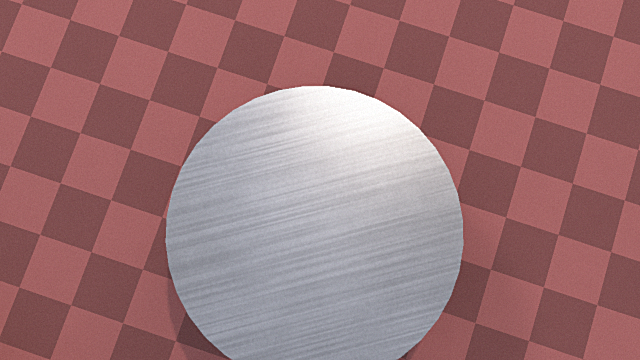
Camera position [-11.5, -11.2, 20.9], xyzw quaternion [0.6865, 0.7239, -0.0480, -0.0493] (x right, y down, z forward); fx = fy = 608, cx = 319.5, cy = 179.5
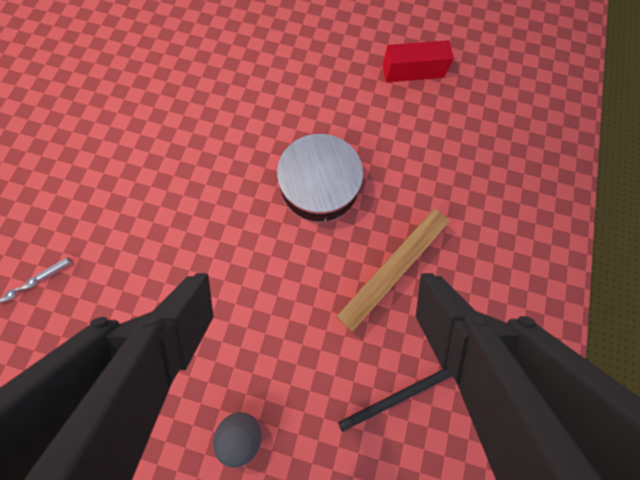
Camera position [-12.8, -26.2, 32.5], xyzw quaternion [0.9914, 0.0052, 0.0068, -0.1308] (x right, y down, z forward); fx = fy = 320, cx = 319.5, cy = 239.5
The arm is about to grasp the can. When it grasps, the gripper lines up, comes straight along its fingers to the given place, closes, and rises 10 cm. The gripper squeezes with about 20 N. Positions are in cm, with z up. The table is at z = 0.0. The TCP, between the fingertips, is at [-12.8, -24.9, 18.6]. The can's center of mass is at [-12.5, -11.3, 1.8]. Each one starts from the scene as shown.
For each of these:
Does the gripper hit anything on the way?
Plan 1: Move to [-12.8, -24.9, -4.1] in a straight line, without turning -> Yes.
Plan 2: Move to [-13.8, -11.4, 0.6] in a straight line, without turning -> Yes.
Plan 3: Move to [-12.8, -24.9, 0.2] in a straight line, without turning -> Yes.
